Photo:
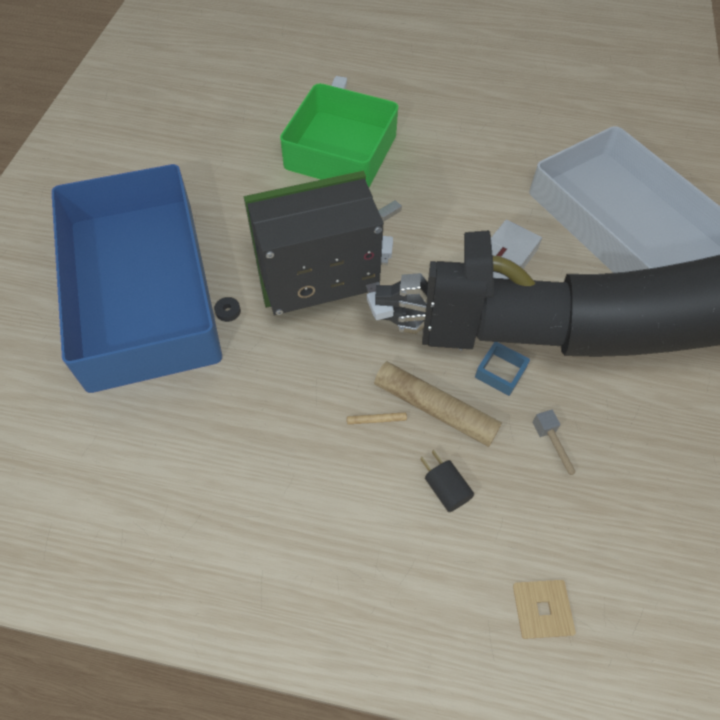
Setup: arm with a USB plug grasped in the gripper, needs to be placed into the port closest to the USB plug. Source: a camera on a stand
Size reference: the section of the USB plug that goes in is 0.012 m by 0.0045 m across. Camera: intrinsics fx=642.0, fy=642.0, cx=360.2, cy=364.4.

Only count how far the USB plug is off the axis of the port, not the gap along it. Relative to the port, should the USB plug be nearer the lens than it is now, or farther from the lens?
Farther
